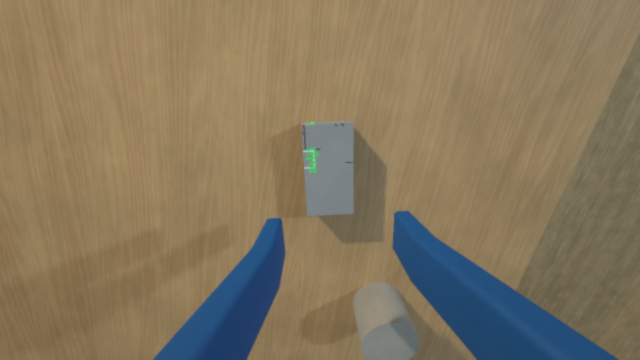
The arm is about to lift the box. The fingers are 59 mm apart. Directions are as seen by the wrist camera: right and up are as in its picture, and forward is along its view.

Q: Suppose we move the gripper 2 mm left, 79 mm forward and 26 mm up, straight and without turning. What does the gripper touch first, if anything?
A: Nothing

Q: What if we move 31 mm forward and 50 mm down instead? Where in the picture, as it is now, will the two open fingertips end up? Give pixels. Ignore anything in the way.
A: (290, 302) and (379, 297)

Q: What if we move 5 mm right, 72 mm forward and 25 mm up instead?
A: (303, 186) and (373, 183)

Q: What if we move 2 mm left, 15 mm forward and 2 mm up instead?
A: (284, 228) and (382, 223)

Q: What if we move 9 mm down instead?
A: (283, 253) and (393, 247)

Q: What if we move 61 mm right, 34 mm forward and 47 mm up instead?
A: (381, 156) and (468, 152)

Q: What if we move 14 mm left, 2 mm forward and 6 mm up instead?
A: (258, 226) and (366, 220)

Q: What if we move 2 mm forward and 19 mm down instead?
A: (284, 271) and (392, 265)

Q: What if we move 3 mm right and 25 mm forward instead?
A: (294, 228) and (386, 223)
